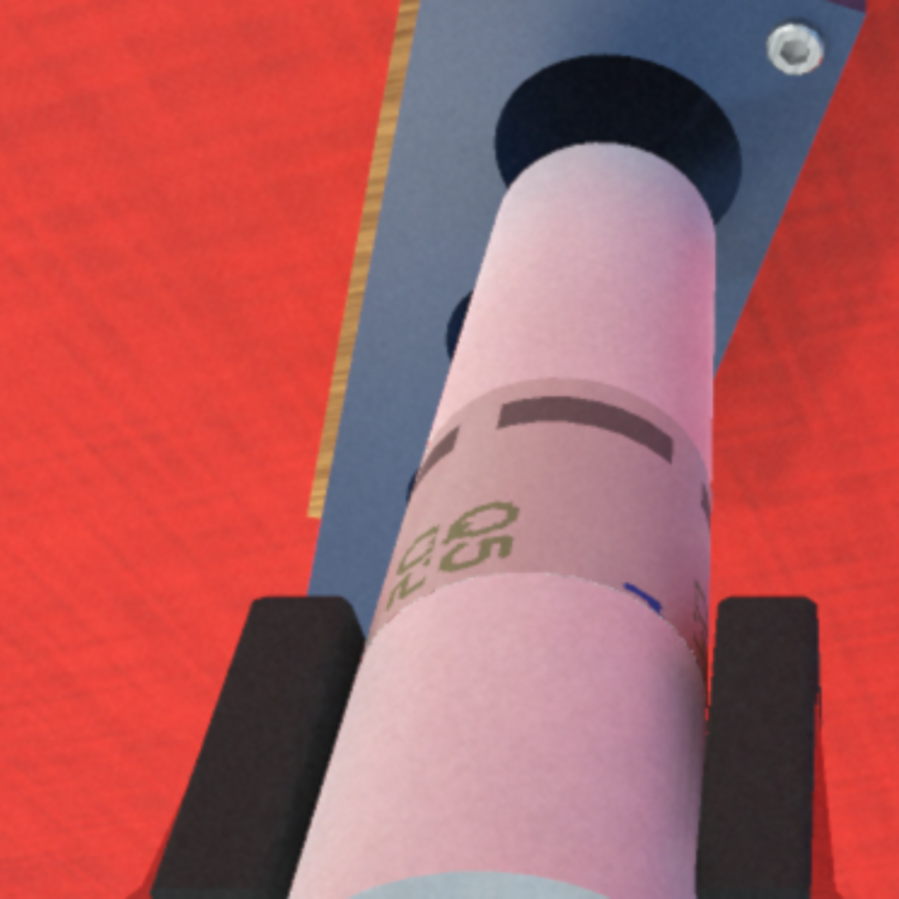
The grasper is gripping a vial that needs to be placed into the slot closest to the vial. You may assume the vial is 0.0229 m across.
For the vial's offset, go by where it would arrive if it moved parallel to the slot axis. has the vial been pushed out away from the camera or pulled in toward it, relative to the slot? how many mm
pushed out away from the camera, 6 mm

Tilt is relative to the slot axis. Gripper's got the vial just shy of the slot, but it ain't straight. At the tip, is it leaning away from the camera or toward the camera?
Away

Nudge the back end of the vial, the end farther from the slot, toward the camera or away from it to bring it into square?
Away from it
